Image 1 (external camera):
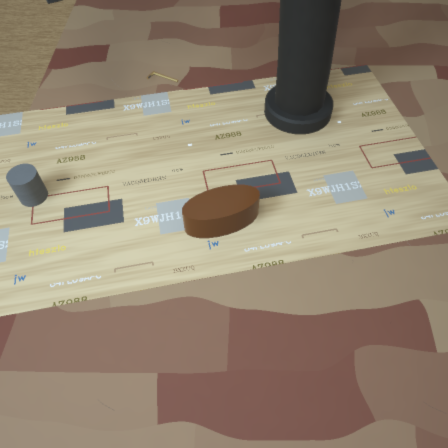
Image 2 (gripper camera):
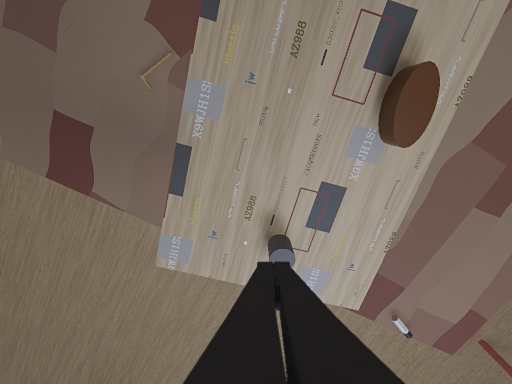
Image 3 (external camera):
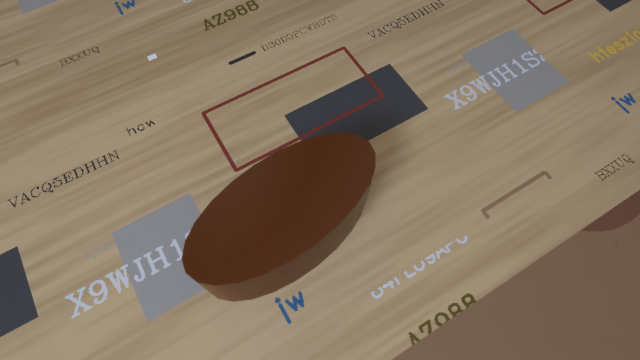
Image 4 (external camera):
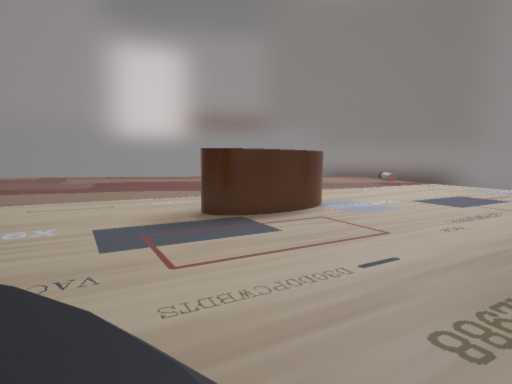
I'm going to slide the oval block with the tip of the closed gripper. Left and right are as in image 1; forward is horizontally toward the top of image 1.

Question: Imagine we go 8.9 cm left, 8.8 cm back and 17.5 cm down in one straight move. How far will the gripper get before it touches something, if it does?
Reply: About 19.2 cm
